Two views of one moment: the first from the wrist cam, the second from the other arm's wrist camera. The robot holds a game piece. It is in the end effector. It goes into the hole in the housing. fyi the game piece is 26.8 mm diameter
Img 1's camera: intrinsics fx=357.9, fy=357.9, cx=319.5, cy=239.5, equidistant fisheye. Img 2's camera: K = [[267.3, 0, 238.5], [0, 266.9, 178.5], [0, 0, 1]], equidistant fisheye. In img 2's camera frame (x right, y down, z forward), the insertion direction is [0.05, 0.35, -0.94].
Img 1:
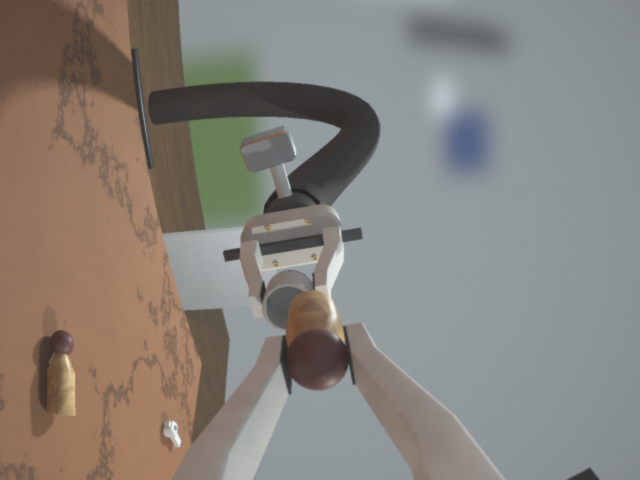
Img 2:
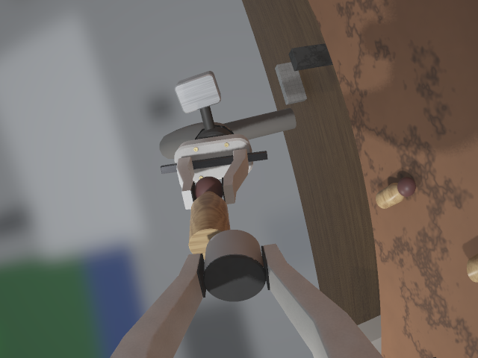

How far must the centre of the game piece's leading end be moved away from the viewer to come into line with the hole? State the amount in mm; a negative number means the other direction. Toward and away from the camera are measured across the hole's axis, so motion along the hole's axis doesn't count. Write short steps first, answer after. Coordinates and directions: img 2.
Img 2: leading end at [210, 245], hole at [233, 252]
Img 1: leading end at [312, 313], hole at [288, 308]
Let g be the gap along the axis, d the offset away from img 2's camera, and s the offset to the right in img 2
s ≈ -13.5 mm
In img 2 it looks 4.6 mm out along the axis: 0.59 g - 0.8 d - 0.06 s = 4.6
In img 1 it looks 1.0 mm out along the axis: 0.41 g + 0.81 d + 0.41 s = 1.0
Solving: g = 10.3 mm, d = 2.9 mm
Answer: -2.9
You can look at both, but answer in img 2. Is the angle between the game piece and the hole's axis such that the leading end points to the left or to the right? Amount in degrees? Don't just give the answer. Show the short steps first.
Leading end at [210, 245]
50 mm back along its center line: [209, 201]
If it were straight, that would be at [213, 209]
The difference has a component of 4.3 px to the left
At about 1.3 px/mm, that's 4.3 / 1.3 = 3.3 mm
Its rear end leans asin(3.3 / 50) = 4° that way, so its leading end points to the right
Answer: 4 deg right
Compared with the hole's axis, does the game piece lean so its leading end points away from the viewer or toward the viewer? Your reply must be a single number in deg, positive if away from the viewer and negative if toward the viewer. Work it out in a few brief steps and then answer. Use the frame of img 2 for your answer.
Leading end at [210, 245]
50 mm back along its center line: [209, 201]
If it were straight, that would be at [213, 209]
The difference has a component of 8.3 px toward the viewer
At about 1.16 px/mm, that's 8.3 / 1.16 = 7.2 mm
Its rear end leans asin(7.2 / 50) = 8° that way, so its leading end points away from the viewer
Answer: 8
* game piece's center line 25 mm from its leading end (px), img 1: [314, 327]
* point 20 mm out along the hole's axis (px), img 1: [287, 324]
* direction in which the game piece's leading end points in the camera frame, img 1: [-0.05, -0.07, 1.00]
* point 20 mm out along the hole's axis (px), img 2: [232, 234]
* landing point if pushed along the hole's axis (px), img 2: [209, 255]
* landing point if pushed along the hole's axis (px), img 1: [312, 305]
